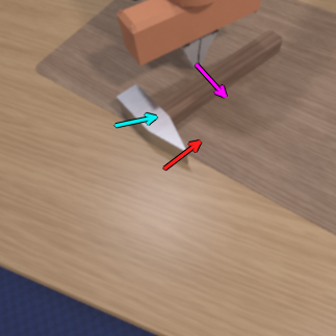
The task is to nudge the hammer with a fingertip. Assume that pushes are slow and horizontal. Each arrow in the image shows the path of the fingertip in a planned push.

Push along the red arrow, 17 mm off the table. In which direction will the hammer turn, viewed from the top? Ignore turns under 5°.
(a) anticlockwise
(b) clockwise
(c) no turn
a
